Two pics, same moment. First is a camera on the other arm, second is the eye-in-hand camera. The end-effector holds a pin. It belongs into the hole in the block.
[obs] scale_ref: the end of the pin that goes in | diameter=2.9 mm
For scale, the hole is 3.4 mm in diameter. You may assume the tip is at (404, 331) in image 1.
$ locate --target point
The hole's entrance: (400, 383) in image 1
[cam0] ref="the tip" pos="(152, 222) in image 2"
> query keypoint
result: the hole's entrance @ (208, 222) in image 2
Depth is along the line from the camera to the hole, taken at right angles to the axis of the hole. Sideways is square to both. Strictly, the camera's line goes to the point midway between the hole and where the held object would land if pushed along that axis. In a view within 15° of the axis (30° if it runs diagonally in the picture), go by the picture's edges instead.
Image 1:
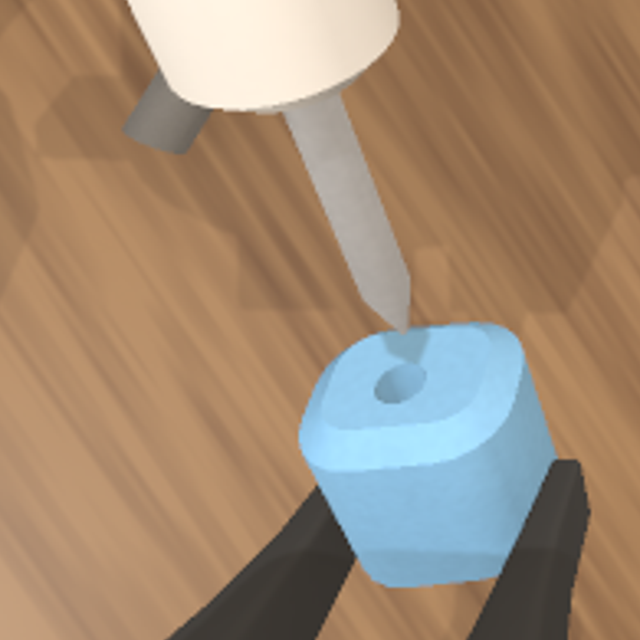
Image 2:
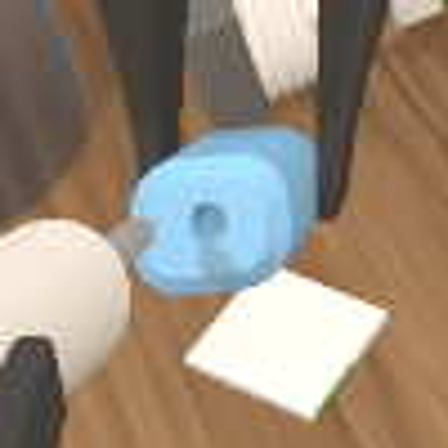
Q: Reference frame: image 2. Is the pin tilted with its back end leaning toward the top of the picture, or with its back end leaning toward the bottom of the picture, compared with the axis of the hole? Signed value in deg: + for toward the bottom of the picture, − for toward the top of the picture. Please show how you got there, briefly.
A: Tip at (152, 222)
30 mm back along its center line: (17, 327)
If it were straight, that would be at (17, 327)
The difference has a component of 0.0 px toward the top of the picture
At about 15.8 px/mm, that's 0.0 / 15.8 = 0.0 mm
Its back end leans asin(0.0 / 30) = 0° that way
=> 0
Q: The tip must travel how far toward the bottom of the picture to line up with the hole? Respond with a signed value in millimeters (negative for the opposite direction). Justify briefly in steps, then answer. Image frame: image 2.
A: Tip at (152, 222), hole at (208, 222)
Gap along the axis ≈ 7.5 mm
Pushed straight in, it lands at (178, 203)
Its miss has a component of 18.9 px toward the top of the picture
Scale that way ≈ 11.61 px/mm
Offset = 18.9 / 11.61 = 1.6 mm
=> 1.6
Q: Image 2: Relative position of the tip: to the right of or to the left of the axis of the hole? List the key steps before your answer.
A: Tip at (152, 222), hole at (208, 222)
Gap along the axis ≈ 7.5 mm
Pushed straight in, it lands at (178, 203)
Its miss has a component of 31.1 px to the left
Scale that way ≈ 11.29 px/mm
Offset = 31.1 / 11.29 = 2.8 mm
=> left
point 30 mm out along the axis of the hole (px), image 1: (258, 46)
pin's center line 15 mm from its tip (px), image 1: (336, 164)
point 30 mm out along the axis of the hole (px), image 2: (96, 319)
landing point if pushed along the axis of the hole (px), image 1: (432, 402)
